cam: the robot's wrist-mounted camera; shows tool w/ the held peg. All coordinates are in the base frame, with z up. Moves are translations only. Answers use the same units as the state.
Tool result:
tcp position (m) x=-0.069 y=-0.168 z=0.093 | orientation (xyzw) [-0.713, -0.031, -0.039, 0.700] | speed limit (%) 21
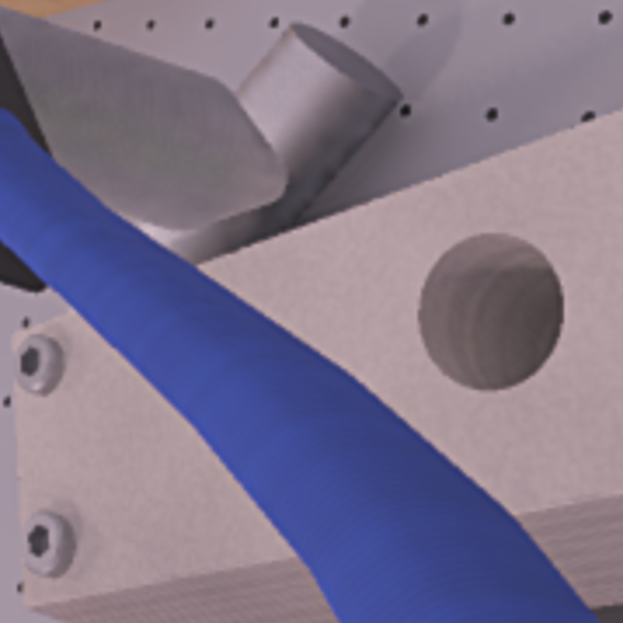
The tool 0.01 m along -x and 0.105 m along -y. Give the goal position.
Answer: x=-0.079 y=-0.273 z=0.093
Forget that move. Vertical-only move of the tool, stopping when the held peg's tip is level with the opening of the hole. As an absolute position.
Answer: x=-0.069 y=-0.168 z=0.070
